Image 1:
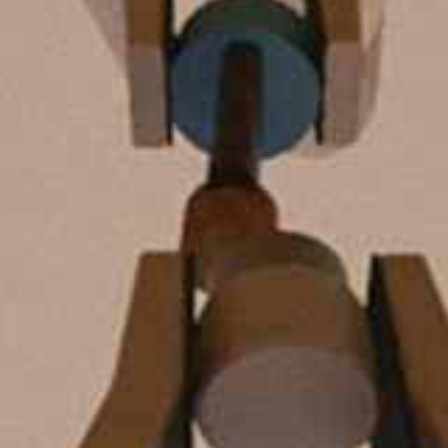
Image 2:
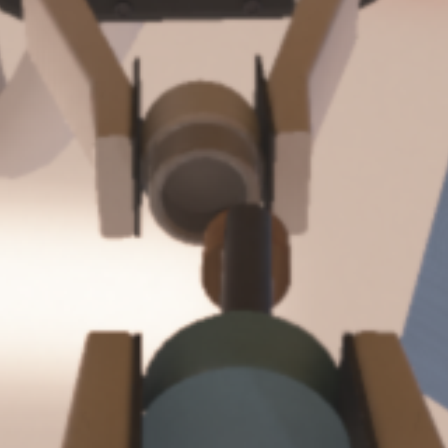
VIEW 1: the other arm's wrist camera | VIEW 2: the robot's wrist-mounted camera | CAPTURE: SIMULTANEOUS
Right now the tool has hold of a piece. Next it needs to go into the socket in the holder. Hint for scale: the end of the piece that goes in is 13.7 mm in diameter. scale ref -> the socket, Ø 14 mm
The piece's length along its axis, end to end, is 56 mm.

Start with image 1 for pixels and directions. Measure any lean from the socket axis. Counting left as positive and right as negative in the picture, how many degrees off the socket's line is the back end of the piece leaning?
-5°
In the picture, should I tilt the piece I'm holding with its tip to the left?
No
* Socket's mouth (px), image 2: (204, 198)
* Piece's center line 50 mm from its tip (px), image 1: (244, 78)
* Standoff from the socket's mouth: 9 mm
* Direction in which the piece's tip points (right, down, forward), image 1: [-0.06, 0.64, -0.77]
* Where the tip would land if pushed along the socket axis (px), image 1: (228, 305)
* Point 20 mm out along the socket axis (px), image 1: (270, 203)
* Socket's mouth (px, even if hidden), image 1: (277, 287)
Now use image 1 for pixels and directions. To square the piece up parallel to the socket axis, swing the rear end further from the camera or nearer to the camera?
Further
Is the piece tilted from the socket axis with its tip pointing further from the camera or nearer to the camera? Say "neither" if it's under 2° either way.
Further
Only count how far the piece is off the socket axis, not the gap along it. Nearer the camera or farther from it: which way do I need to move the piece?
Nearer the camera.
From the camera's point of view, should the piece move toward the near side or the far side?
Toward the near side.
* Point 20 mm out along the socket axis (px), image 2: (208, 262)
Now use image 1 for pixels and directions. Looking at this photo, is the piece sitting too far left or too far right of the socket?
It's sitting too far left.
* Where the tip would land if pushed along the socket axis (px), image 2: (243, 214)
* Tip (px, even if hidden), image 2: (246, 243)
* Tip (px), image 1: (226, 262)
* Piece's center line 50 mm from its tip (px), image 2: (241, 428)
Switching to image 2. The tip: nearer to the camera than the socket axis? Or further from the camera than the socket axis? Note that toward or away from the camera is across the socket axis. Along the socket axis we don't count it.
Further
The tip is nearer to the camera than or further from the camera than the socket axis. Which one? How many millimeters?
Further, 4 mm
